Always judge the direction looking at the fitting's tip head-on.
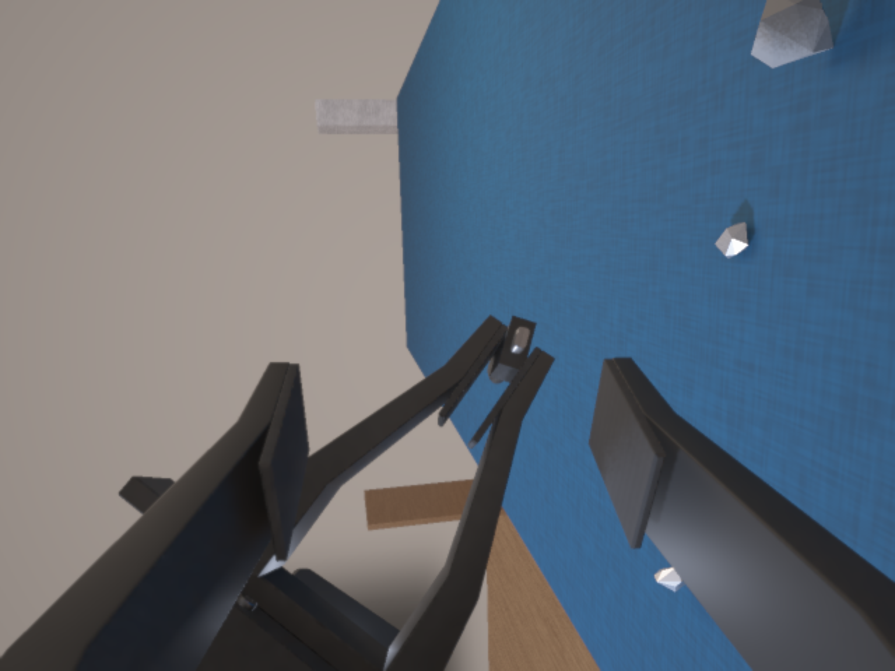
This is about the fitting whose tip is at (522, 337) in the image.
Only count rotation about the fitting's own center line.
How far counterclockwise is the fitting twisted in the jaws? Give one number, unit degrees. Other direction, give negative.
19
